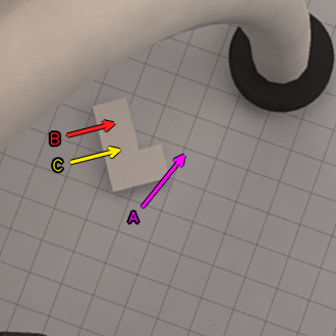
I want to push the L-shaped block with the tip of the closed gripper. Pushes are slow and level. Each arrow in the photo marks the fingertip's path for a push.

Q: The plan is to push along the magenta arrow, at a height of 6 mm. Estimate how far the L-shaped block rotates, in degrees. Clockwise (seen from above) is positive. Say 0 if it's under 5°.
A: -27
